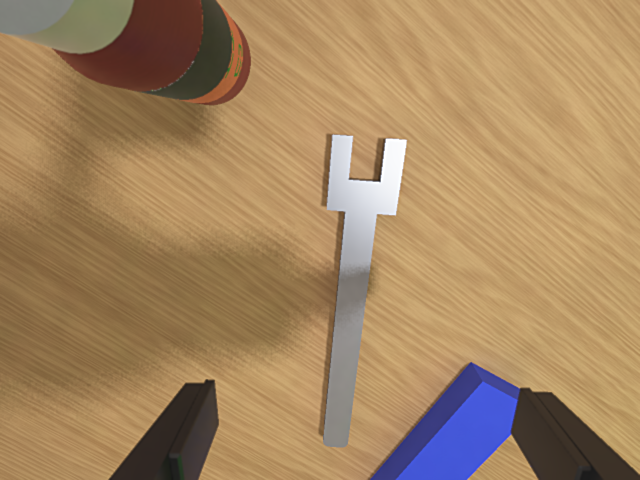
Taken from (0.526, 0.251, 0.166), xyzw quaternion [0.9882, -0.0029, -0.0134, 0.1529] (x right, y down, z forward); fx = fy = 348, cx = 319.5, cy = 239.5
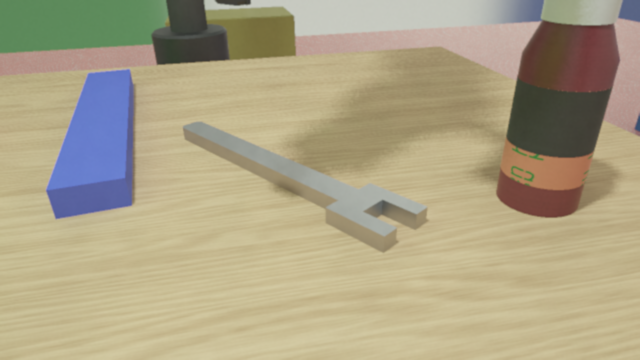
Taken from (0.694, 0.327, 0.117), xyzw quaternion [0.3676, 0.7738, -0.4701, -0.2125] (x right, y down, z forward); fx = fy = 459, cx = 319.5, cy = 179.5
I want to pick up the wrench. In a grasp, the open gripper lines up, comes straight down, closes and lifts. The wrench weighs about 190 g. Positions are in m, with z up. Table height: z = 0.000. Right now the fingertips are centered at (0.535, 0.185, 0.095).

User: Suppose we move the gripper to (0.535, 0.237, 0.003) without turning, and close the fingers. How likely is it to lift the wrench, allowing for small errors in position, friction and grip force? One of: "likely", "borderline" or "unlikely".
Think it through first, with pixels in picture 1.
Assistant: Open fingertips: (268, 160) and (430, 162)
Their height above the table: 0.003 m
Way in: clear.
The fingers overlap it by 0.006 m from their tips.
Width at the pads: 0.032 m
Once gripped, the pads press on it head-on.
Weight: about 190 g
Center of mass: (350, 297), 0.068 m horizontally from the middle of where it's gripped
The pads can hold that.
Answer: likely

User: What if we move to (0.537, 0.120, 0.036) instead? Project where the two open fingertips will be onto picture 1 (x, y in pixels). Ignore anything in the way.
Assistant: (274, 420) and (431, 424)

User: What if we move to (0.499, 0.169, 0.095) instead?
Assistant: (90, 449) and (365, 457)

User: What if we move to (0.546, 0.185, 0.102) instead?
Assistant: (257, 423) and (579, 433)

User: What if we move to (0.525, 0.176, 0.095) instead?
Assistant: (186, 425) and (469, 434)

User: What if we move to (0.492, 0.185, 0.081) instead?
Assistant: (87, 364) and (338, 370)

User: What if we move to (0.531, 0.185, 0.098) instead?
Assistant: (200, 409) and (504, 417)

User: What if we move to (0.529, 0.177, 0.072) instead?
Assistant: (223, 369) and (453, 375)
